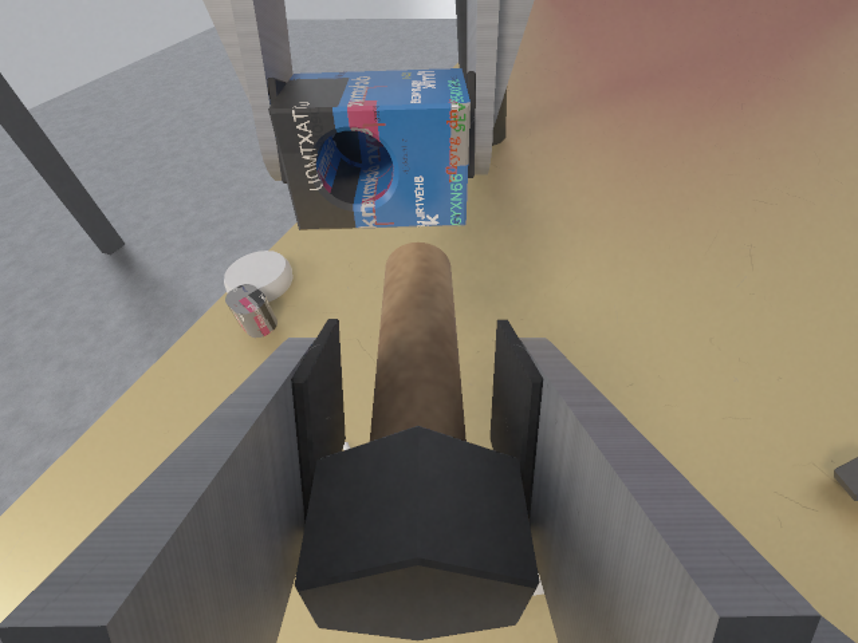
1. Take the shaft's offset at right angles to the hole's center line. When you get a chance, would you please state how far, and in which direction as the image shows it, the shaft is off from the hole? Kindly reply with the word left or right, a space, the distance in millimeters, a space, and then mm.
right 16.6 mm

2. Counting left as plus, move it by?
16.6 mm

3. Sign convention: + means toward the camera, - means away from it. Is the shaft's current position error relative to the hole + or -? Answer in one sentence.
The error is -.

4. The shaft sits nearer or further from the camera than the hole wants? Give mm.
Further, 11.4 mm.
